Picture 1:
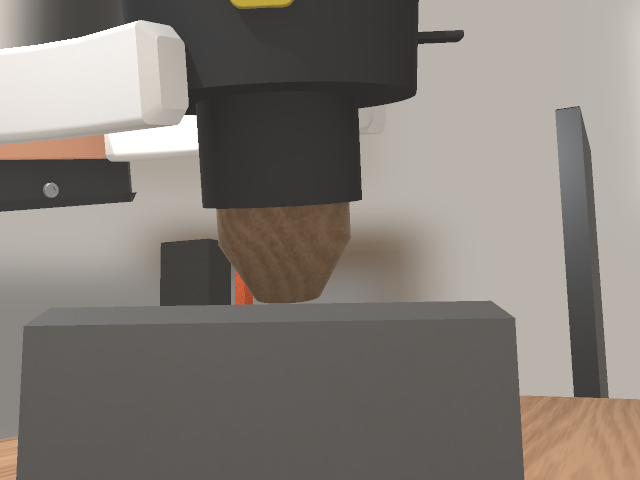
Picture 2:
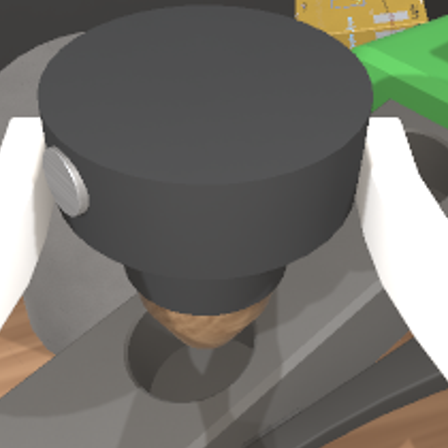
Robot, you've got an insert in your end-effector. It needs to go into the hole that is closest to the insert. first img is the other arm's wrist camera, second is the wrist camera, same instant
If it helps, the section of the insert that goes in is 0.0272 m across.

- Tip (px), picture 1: [288, 296]
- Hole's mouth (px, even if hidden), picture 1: [300, 318]
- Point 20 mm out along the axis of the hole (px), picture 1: [299, 225]
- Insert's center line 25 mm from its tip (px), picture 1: [281, 176]
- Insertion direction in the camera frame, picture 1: [0.02, 0.99, -0.14]
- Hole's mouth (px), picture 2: [189, 339]
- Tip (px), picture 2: [205, 323]
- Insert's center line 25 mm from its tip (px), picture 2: [205, 233]
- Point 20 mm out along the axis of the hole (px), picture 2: [167, 281]
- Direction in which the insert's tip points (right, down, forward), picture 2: [0.00, 0.86, 0.51]
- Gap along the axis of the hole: 4.4 mm
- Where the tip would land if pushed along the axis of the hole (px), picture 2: [209, 336]
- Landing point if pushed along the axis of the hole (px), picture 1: [288, 318]
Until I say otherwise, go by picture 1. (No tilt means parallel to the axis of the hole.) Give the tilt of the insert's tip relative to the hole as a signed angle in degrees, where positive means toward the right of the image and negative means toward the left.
+2°
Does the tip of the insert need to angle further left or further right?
Further left
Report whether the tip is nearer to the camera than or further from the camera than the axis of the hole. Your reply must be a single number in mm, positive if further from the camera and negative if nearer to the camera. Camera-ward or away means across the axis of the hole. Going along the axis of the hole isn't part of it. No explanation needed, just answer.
-3.5
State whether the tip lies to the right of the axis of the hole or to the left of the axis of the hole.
Left
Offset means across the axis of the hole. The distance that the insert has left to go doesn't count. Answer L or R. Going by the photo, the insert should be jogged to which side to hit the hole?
R
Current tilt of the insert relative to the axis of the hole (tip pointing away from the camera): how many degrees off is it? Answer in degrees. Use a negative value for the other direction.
14
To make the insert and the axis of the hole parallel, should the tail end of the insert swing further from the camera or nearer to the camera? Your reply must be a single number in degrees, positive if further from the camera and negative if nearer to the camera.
14
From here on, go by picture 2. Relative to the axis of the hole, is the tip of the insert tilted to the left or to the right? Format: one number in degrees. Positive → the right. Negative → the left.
-13
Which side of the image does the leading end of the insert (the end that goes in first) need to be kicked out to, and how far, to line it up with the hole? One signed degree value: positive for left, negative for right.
-13°
